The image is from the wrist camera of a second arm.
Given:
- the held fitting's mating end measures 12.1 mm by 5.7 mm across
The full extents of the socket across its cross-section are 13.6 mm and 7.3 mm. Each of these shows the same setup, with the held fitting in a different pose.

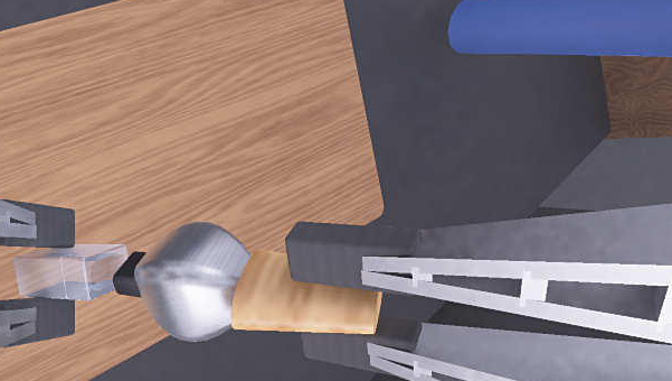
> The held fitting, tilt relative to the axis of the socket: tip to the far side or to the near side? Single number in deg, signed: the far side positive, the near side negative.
-6
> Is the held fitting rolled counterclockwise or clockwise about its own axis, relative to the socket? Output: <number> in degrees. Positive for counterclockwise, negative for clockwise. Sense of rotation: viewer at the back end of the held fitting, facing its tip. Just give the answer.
22
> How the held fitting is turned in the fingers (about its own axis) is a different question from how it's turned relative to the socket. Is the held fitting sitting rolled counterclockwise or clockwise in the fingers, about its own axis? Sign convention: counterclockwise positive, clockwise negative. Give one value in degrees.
1
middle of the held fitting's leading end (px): (126, 272)

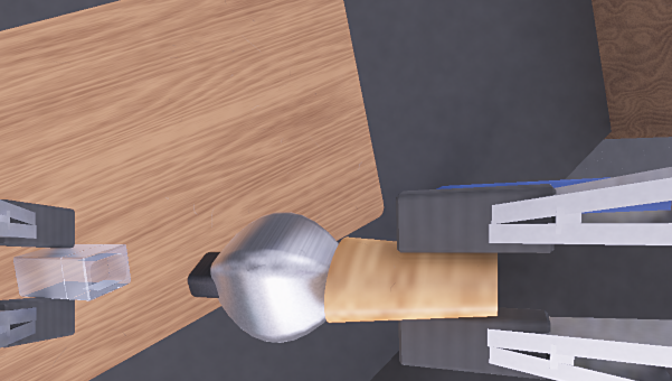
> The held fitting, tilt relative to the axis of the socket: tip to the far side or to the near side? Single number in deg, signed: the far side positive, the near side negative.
0
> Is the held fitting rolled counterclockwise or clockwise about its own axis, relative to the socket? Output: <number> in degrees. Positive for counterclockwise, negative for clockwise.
19
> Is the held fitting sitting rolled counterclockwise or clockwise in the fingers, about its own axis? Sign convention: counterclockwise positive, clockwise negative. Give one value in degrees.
19
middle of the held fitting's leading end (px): (200, 273)

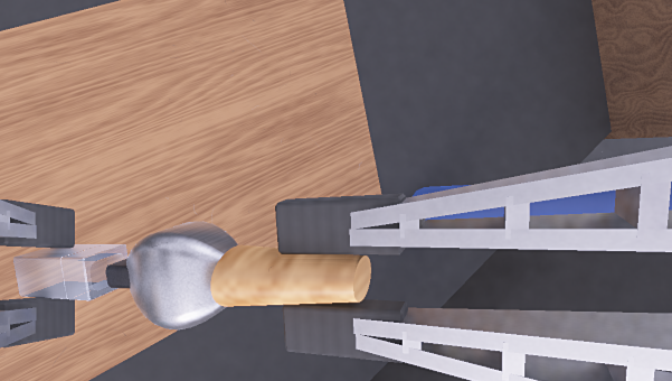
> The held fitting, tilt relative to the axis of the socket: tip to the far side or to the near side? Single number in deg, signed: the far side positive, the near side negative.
0
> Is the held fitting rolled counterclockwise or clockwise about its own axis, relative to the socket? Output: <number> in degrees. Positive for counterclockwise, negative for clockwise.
0
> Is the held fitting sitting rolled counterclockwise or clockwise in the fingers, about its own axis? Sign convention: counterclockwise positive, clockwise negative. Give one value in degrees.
0
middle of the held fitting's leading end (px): (121, 271)

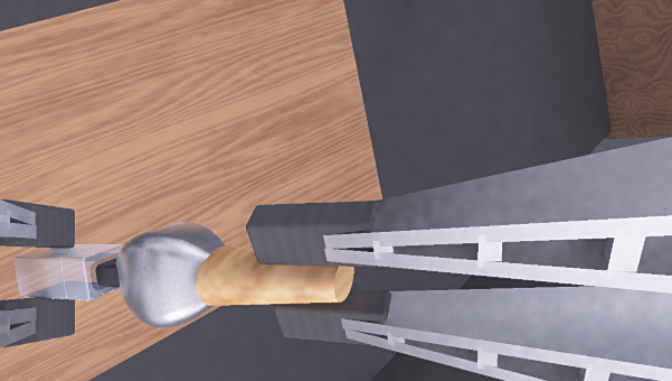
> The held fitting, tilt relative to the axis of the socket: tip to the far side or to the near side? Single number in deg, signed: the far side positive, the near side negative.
0
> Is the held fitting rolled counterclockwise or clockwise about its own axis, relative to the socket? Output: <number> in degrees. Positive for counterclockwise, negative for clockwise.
0
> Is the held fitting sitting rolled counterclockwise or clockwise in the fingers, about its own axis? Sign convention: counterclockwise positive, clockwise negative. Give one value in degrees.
-29
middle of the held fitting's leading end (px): (111, 270)

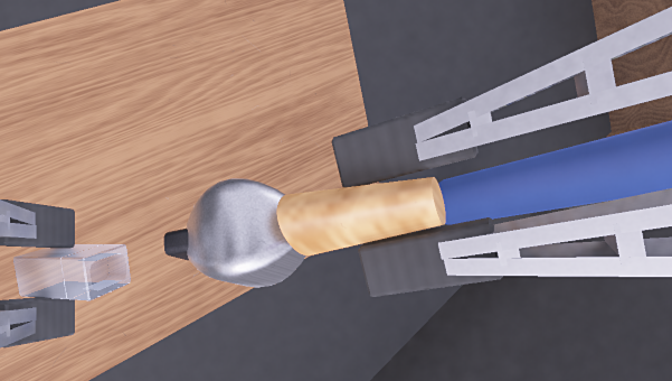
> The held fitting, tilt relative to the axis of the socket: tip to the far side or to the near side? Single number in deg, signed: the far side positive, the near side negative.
3
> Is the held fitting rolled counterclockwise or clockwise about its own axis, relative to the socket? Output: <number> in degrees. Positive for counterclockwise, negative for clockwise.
-21
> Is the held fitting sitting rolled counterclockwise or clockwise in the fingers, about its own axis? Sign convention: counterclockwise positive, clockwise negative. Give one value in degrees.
-21
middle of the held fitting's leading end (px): (178, 247)

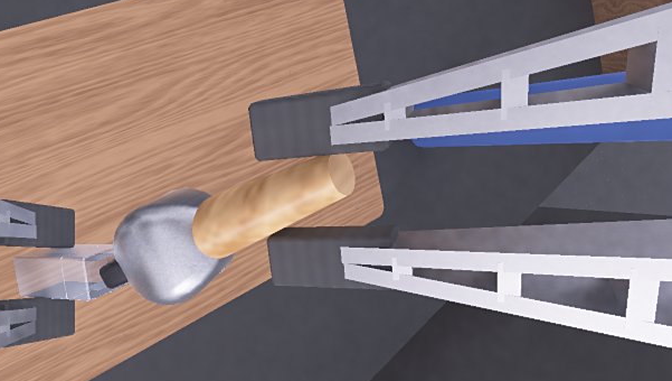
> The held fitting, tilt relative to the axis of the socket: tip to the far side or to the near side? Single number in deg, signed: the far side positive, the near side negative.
7
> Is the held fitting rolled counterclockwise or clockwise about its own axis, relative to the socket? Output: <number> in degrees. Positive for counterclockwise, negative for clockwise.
8
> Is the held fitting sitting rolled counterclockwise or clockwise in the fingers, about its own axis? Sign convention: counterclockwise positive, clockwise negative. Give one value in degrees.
0
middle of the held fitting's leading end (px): (117, 270)

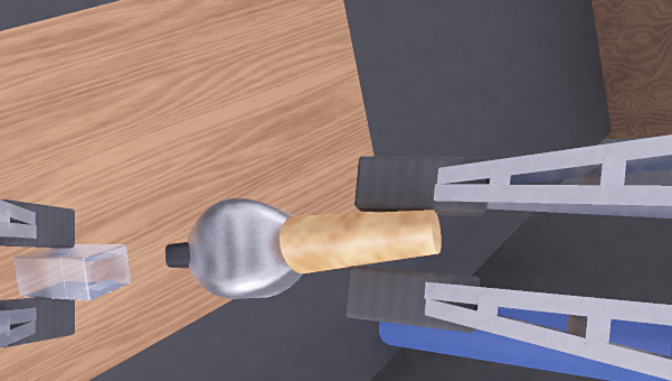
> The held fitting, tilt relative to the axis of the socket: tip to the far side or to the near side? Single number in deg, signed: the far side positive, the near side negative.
1
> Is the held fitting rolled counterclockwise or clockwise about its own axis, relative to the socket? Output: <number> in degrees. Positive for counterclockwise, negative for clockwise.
-16
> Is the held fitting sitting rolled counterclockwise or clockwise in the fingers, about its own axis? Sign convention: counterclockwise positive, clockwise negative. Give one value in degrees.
0
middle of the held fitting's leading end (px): (178, 256)

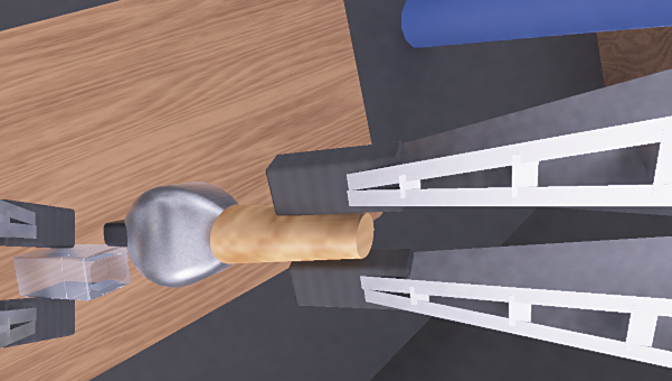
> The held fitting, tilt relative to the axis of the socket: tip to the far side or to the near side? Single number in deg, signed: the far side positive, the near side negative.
0
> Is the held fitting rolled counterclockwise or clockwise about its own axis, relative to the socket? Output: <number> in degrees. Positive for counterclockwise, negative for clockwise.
-2
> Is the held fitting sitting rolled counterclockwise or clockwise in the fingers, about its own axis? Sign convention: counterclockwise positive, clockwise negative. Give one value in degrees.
-23
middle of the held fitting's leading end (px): (119, 231)
